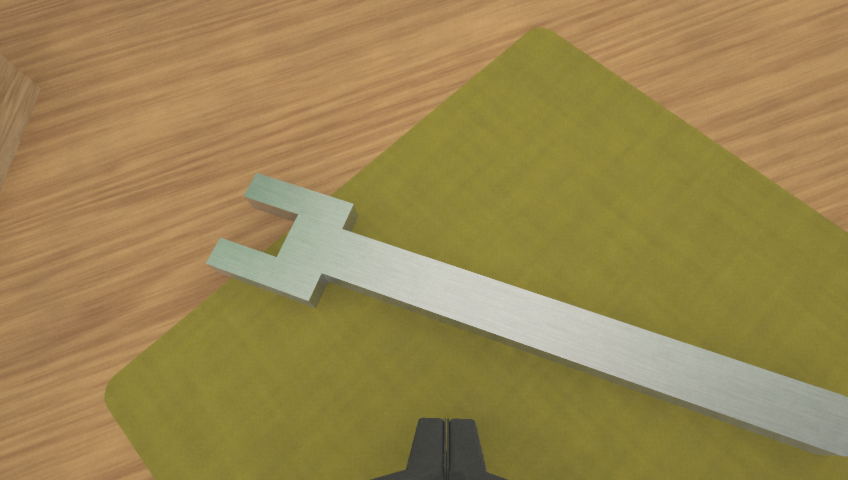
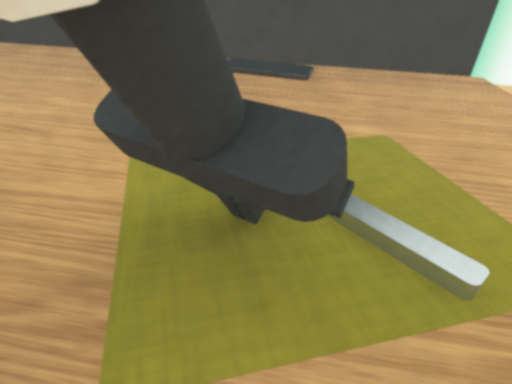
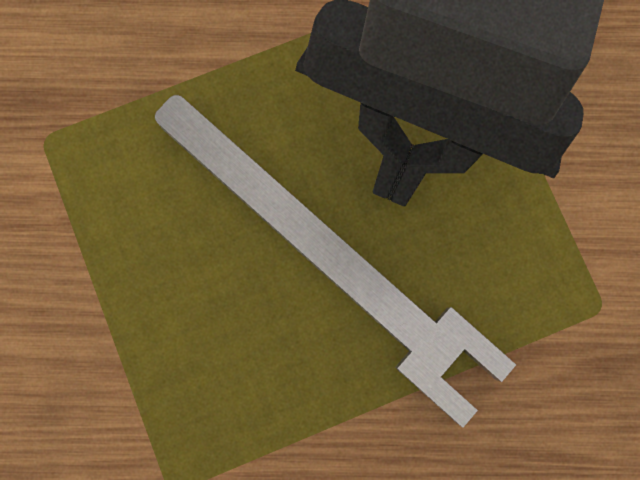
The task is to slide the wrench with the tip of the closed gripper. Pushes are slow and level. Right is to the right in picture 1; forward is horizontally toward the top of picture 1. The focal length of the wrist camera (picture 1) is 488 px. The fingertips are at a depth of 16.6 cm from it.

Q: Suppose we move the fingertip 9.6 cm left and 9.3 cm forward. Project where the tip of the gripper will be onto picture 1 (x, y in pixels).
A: (213, 204)

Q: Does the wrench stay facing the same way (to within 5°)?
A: No
